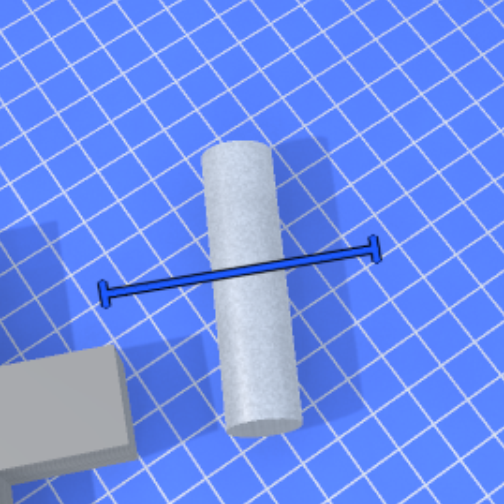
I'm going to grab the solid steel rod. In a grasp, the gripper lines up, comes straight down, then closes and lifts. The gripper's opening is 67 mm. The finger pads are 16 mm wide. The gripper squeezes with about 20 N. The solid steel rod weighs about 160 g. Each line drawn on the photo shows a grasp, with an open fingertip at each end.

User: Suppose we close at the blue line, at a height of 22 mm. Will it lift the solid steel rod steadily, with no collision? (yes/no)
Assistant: no
